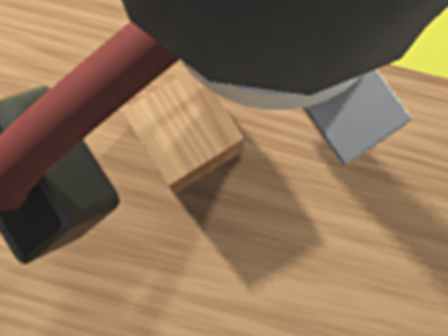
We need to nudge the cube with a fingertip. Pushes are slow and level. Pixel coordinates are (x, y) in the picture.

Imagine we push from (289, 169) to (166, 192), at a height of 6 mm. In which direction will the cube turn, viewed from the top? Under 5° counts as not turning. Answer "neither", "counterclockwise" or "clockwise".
clockwise
